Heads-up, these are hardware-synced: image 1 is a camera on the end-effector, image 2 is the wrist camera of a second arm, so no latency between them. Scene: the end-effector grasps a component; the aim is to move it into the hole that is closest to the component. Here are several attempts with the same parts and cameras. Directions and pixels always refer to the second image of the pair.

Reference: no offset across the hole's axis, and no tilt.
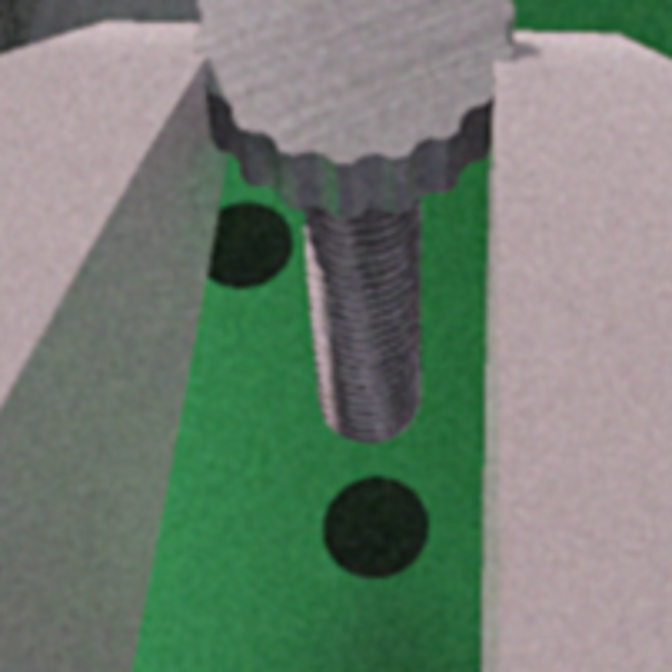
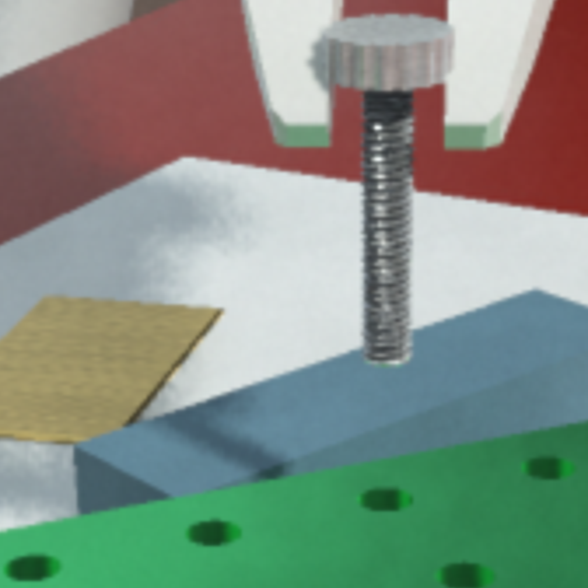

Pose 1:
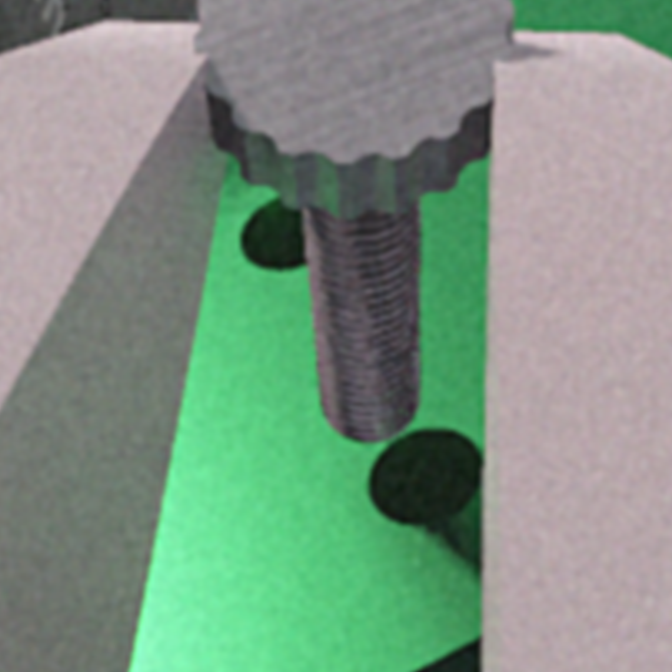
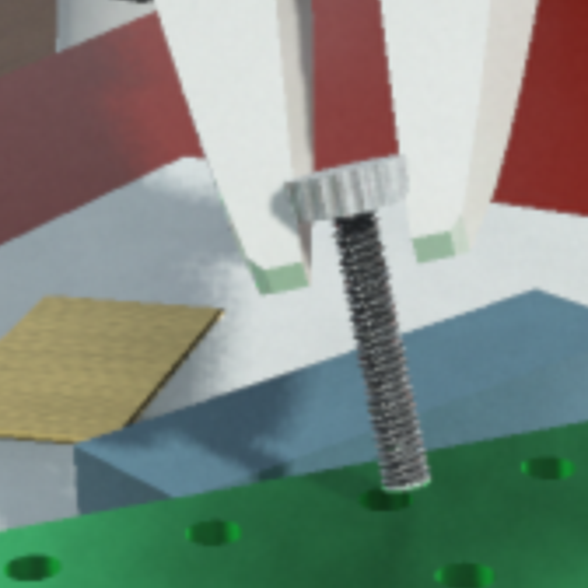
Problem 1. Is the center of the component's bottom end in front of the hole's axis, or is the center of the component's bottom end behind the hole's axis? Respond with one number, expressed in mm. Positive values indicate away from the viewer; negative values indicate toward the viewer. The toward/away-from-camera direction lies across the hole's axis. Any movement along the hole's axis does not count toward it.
-3

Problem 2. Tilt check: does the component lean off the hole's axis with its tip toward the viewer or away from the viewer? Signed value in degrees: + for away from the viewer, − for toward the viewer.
-13

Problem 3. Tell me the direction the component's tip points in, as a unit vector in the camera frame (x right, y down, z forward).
[0.21, 0.93, 0.30]

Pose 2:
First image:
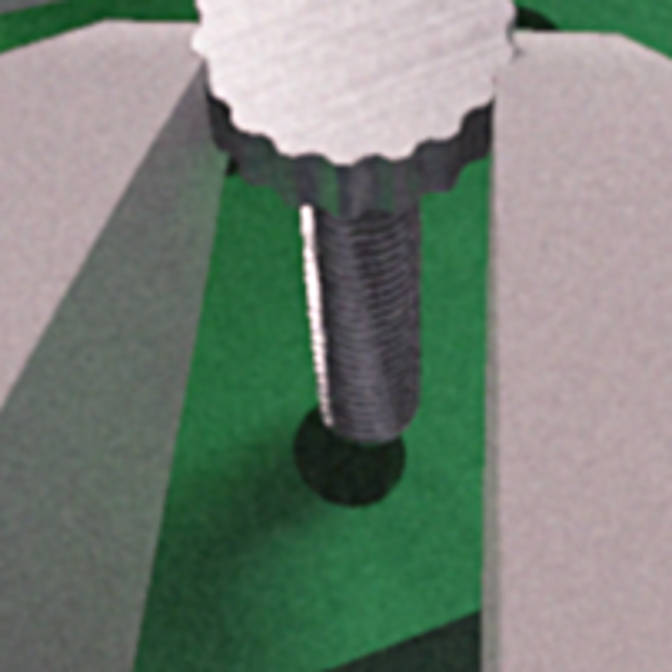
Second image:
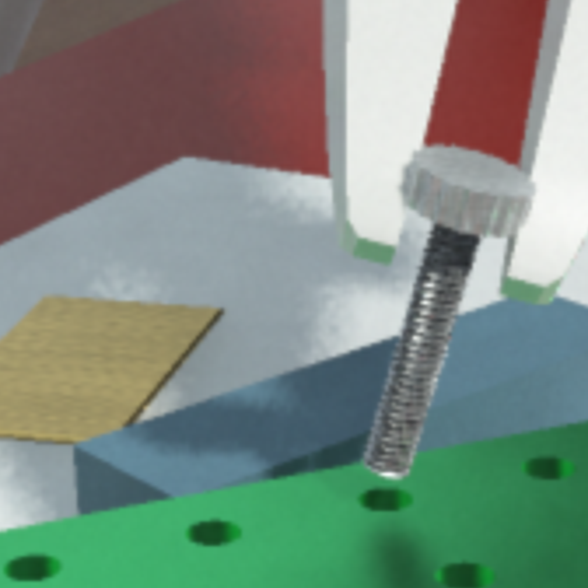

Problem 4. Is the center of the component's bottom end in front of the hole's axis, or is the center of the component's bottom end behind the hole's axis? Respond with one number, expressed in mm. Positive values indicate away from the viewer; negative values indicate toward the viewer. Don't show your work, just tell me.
-1

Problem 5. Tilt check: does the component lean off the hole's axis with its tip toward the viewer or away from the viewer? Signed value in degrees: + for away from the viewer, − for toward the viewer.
2

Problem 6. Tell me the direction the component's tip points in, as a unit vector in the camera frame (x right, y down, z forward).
[-0.23, 0.80, 0.55]

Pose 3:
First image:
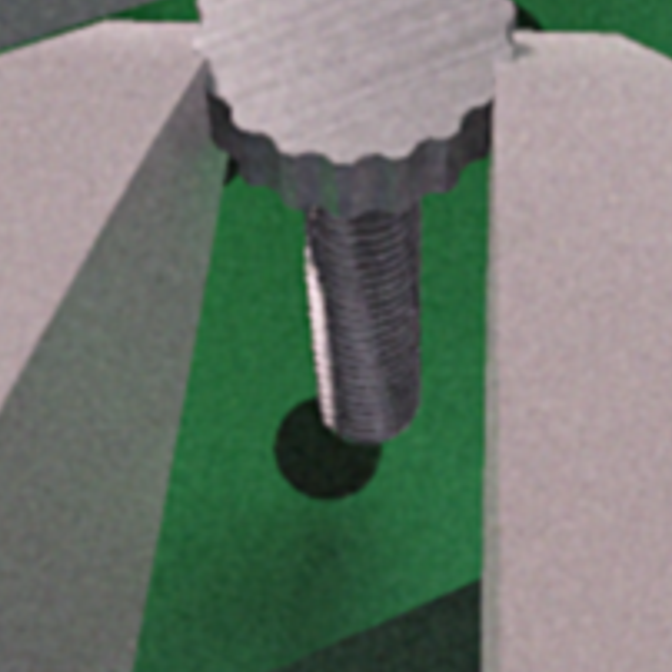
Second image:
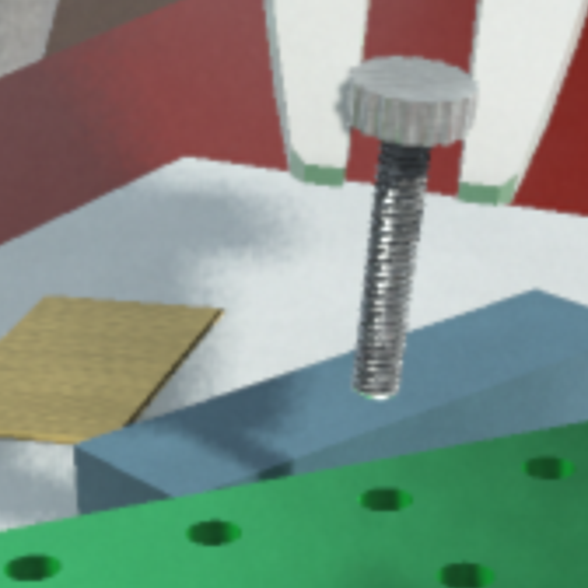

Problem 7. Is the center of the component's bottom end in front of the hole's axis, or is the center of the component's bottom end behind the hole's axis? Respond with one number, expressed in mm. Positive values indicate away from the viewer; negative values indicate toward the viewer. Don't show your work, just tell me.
2

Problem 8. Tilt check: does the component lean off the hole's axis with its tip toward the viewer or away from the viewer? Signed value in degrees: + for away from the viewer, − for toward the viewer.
5

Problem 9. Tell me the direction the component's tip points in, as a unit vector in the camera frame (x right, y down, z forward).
[-0.08, 0.79, 0.60]

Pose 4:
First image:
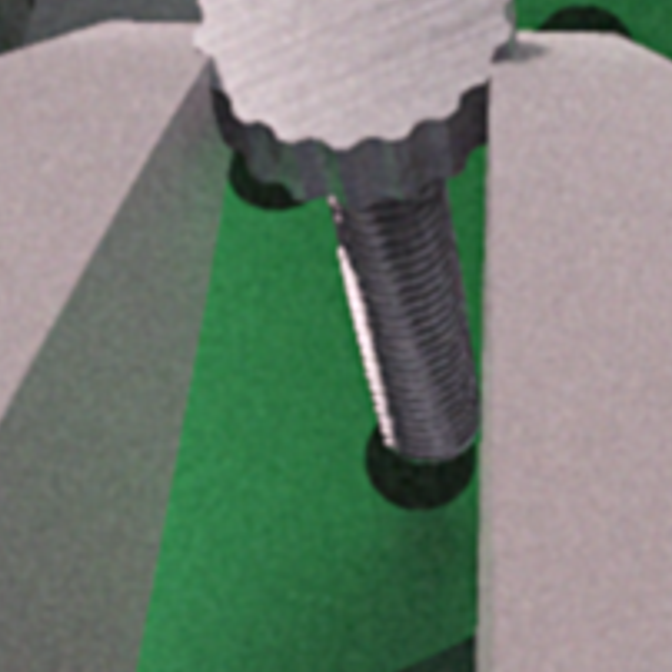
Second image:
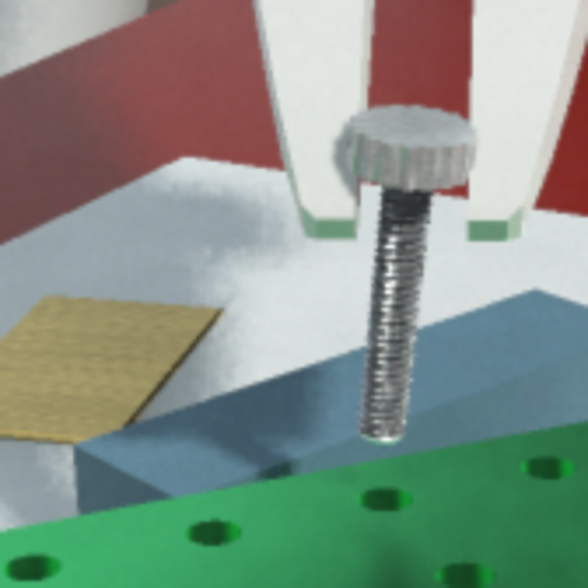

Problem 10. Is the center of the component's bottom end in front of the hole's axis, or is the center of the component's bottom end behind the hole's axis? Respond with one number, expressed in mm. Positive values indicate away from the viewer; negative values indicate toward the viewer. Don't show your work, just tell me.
1

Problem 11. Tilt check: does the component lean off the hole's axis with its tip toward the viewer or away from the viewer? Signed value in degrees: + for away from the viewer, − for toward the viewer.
3

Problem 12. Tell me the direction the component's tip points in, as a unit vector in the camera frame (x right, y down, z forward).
[-0.07, 0.82, 0.57]
